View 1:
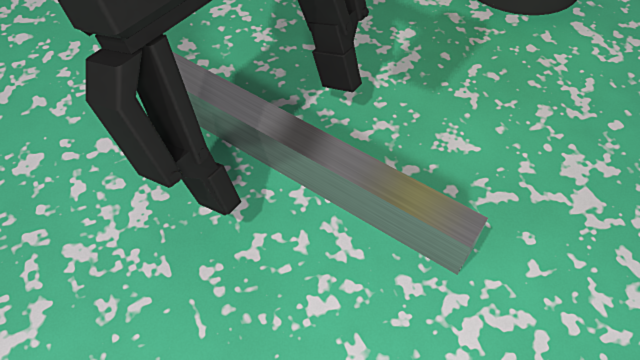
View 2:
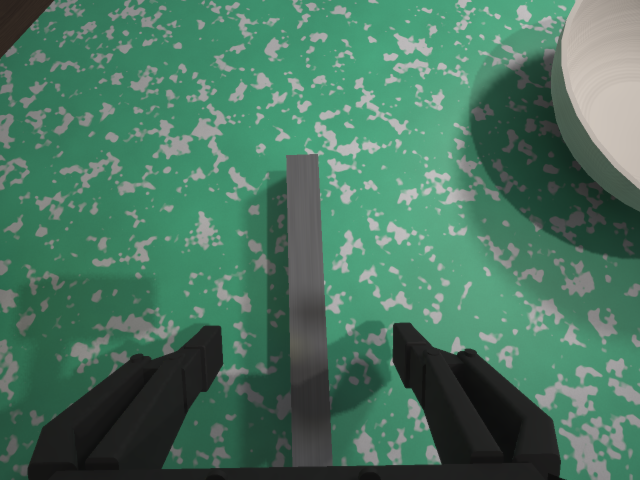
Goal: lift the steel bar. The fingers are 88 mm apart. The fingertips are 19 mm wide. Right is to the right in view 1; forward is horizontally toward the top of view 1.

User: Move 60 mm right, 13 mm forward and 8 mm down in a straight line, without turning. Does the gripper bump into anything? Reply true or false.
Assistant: true
